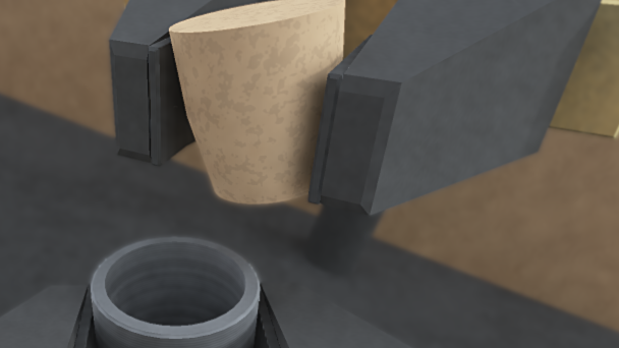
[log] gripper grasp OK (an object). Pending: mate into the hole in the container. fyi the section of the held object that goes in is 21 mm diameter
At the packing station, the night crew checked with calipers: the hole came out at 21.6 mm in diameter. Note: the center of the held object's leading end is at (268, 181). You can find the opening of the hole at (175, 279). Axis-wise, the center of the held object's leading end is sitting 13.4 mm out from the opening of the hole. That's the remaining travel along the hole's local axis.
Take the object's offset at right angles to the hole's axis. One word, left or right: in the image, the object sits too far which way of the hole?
right
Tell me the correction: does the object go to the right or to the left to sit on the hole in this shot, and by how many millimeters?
To the left, 13.2 millimeters
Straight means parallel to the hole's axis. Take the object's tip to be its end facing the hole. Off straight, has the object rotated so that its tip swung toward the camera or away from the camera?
Toward the camera
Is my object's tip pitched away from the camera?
No.
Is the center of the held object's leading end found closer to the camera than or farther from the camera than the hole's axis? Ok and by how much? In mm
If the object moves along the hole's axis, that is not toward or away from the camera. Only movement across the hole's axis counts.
farther, 7.9 mm
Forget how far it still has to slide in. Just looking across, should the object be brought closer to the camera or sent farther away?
closer
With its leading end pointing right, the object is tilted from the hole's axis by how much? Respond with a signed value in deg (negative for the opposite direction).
10
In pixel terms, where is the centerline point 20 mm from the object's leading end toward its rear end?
(256, 36)
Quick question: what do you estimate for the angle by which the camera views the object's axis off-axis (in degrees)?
69°
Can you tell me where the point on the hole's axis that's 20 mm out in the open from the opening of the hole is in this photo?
(175, 158)
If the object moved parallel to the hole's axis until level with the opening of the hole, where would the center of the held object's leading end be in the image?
(260, 255)
